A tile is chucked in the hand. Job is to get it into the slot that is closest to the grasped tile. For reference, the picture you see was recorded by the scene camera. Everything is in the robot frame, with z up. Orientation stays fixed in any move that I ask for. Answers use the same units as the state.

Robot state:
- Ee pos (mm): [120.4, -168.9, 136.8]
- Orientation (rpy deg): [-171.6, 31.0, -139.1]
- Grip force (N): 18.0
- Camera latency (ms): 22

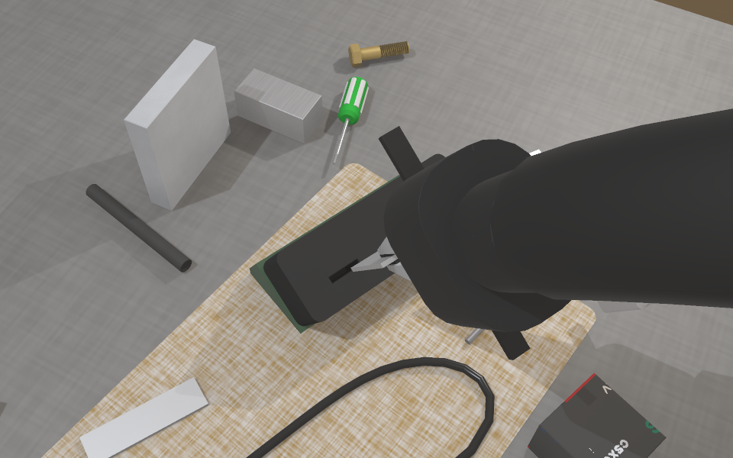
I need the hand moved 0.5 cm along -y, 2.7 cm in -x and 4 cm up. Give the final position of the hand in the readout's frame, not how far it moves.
[93.4, -173.9, 176.8]
